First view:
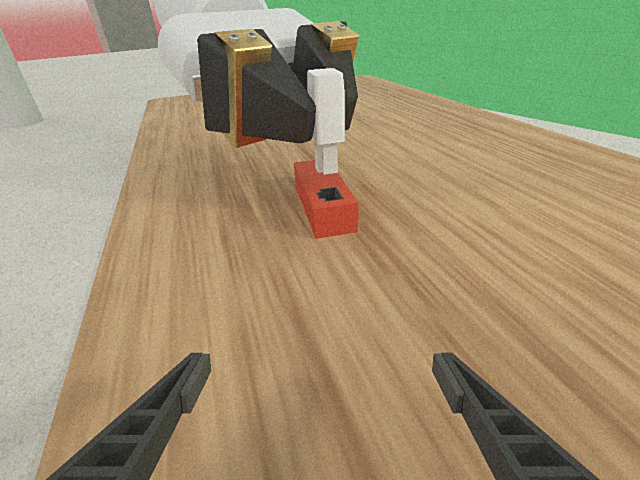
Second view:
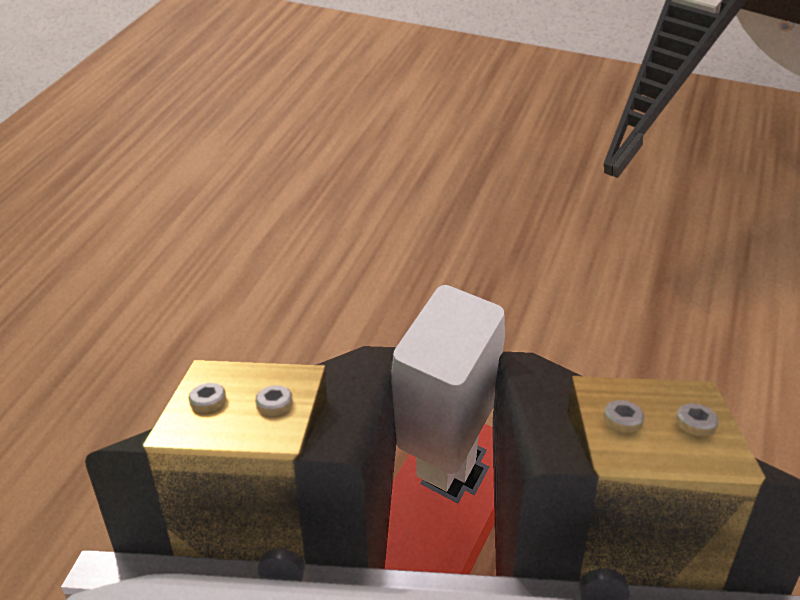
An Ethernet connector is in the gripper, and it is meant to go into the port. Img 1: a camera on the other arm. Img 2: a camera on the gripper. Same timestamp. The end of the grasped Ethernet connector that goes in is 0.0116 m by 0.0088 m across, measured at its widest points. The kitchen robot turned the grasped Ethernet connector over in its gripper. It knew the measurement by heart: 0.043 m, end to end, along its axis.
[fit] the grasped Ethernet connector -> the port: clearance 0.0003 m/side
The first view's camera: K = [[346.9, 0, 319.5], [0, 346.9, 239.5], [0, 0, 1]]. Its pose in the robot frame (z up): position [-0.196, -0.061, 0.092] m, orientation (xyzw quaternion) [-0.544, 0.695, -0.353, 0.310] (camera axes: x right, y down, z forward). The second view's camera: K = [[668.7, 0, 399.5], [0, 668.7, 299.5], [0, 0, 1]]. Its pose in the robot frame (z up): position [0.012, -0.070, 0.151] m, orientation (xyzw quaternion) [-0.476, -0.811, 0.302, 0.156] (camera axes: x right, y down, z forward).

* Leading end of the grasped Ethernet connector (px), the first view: (328, 169)
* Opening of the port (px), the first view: (331, 194)
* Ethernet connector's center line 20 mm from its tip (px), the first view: (326, 127)
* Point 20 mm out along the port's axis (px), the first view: (329, 154)
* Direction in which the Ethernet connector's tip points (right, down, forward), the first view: [0.05, 0.83, 0.56]
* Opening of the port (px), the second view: (454, 466)
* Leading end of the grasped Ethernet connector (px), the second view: (445, 460)
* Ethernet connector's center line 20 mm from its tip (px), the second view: (447, 409)
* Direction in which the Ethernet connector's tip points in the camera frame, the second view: [0.04, 0.64, 0.77]
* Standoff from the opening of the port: 11 mm
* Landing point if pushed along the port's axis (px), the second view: (444, 484)
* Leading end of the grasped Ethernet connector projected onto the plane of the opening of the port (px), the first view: (328, 190)
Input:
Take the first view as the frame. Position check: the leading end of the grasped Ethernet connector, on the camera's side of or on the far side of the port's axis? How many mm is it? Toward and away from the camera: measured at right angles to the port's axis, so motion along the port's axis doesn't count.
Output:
4 mm to the far side
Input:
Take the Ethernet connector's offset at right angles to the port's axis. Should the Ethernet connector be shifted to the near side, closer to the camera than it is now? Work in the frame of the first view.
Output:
Yes
